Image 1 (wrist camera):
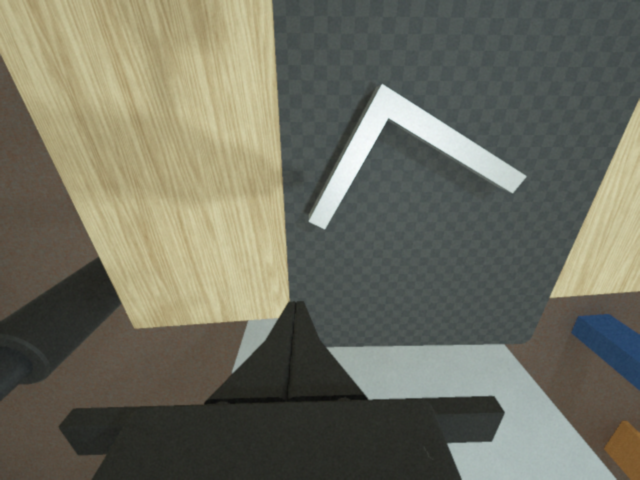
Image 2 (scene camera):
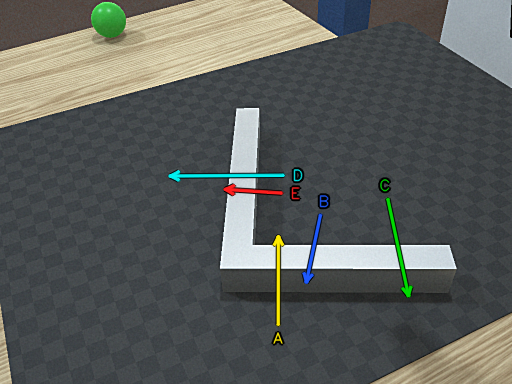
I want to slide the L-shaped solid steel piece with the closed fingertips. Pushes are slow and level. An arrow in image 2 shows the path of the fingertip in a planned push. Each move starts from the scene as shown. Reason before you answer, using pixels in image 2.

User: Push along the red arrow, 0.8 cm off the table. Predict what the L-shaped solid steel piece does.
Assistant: Center of mass: (283, 218)
Path: (281, 193) to (225, 189)
Looking along the push, its line passes 2.7 cm right of the center of mass.
Pushing on the right turns it counterclockwise.
Answer: It slides, and turns counterclockwise by about 15° (seen from above).

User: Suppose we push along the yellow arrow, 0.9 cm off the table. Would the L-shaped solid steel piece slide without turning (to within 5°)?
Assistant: Center of mass: (283, 218)
Path: (278, 324) to (278, 236)
Looking along the push, its line passes 0.3 cm left of the center of mass.
That leaves almost no lever to turn it.
Answer: Yes
